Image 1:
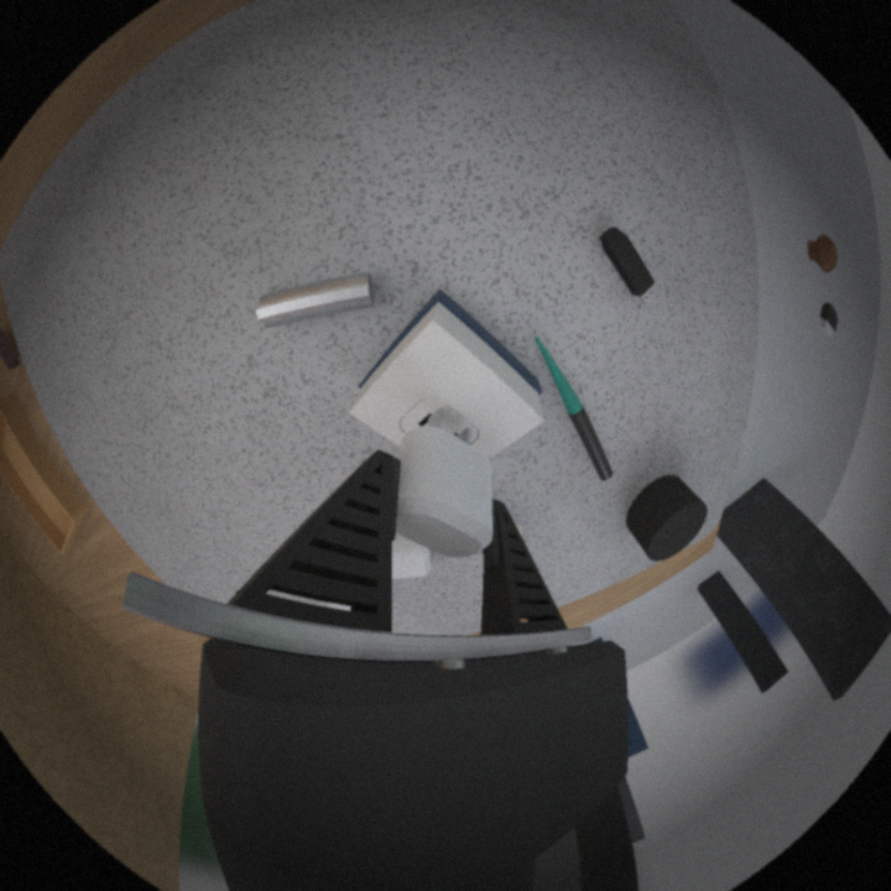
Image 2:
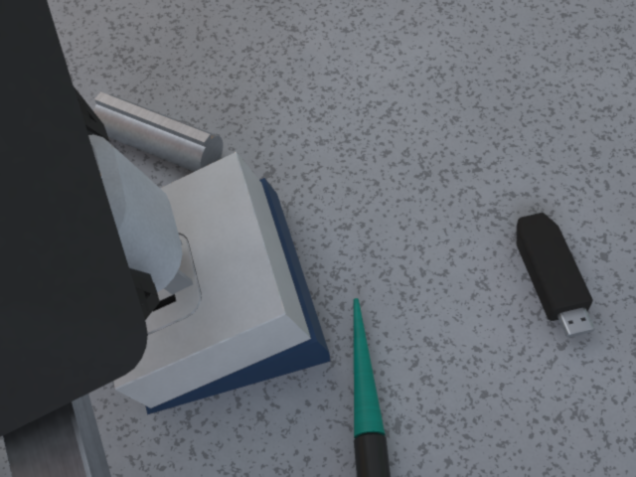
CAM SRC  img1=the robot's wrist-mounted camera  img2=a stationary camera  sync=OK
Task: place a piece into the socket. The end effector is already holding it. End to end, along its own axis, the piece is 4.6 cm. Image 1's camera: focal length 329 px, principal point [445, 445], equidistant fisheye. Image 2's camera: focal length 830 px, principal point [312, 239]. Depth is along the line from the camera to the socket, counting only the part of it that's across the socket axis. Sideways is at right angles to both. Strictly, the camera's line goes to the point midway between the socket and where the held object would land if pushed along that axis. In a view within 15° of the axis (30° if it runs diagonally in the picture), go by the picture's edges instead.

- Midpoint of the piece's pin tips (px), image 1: [450, 422]
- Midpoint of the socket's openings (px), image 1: [439, 429]
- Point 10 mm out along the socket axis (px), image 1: [436, 448]
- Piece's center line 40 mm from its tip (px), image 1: [440, 518]
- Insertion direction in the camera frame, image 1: [0.08, -0.67, 0.74]
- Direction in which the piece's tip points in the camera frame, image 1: [0.08, -0.69, 0.72]
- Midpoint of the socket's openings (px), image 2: [159, 282]
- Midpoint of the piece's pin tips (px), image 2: [177, 267]
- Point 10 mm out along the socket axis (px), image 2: [140, 267]
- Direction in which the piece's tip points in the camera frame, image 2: [0.35, 0.40, 0.85]
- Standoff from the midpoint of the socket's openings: 2.3 mm
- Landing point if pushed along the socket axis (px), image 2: [181, 271]
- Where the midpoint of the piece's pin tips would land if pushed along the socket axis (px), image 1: [450, 418]
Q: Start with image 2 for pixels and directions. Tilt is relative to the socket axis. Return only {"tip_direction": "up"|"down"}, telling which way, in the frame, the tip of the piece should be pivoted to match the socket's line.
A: {"tip_direction": "down"}
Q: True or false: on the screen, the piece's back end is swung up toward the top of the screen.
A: False
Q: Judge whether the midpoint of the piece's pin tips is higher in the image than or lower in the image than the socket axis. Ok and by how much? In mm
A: Higher, 6.1 mm
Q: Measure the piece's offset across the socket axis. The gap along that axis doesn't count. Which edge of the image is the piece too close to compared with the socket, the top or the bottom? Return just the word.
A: top
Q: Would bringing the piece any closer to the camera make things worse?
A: Yes
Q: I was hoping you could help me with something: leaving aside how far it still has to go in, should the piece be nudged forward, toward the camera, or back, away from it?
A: back
